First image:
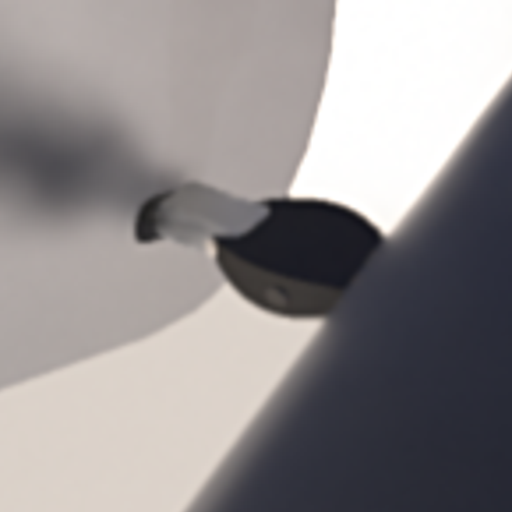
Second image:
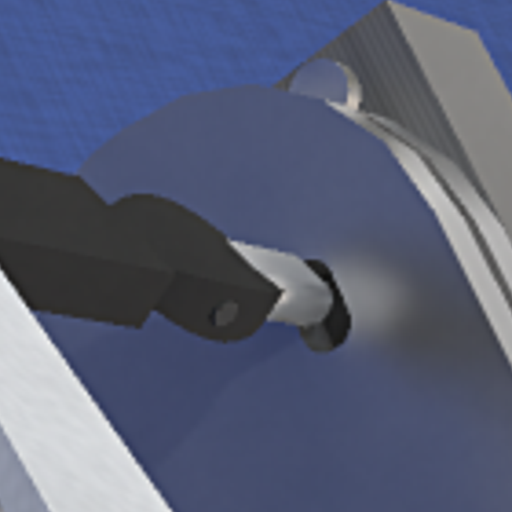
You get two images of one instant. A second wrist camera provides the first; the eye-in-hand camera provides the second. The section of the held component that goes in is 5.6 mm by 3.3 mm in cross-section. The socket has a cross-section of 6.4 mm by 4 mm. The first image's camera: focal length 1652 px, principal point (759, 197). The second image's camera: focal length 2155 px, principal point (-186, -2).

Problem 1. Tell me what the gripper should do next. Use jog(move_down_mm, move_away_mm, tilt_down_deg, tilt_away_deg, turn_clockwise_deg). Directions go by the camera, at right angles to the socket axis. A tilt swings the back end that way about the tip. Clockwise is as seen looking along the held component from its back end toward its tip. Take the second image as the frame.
jog(0.8, -1.4, 0, 0, 22)
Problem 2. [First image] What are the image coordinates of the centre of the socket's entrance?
(162, 216)
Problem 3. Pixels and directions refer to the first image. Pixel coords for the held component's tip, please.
(177, 207)
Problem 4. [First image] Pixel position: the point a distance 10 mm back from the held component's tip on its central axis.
(283, 248)
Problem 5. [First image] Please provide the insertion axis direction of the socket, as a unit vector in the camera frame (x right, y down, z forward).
[-0.91, -0.31, 0.27]
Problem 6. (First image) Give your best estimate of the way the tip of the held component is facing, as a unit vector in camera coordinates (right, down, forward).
[-0.91, -0.31, 0.26]
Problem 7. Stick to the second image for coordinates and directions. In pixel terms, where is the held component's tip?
(301, 290)
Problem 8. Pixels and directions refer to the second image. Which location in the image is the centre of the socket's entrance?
(317, 306)
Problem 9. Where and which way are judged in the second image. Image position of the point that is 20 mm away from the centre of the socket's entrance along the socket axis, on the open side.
(119, 267)
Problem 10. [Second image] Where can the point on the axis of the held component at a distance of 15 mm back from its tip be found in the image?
(156, 260)
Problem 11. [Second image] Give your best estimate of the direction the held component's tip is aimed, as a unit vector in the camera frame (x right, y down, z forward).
[0.74, 0.21, 0.63]
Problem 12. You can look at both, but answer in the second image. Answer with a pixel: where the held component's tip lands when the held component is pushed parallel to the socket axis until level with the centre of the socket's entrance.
(302, 291)
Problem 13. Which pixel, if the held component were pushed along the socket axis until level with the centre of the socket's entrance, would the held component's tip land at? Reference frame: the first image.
(175, 207)
